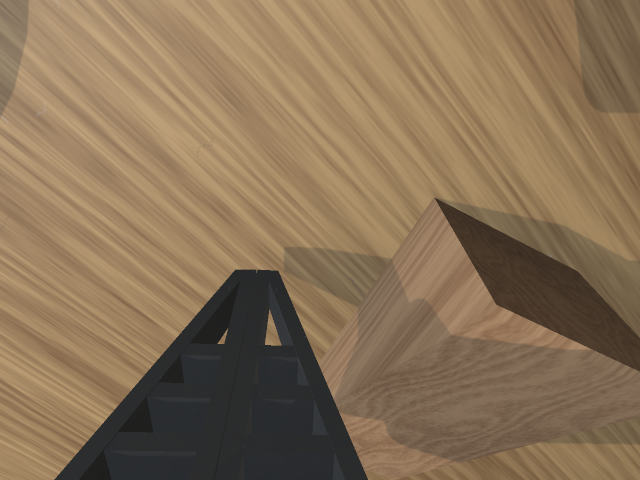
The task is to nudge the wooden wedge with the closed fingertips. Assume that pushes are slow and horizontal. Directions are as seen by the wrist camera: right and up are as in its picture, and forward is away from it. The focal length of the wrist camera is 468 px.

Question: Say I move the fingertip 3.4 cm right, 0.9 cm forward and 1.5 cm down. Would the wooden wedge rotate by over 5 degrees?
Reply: No.

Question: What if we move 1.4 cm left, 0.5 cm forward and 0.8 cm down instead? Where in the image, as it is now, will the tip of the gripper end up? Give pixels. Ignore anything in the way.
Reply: (197, 316)

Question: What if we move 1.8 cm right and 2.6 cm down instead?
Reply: (341, 402)
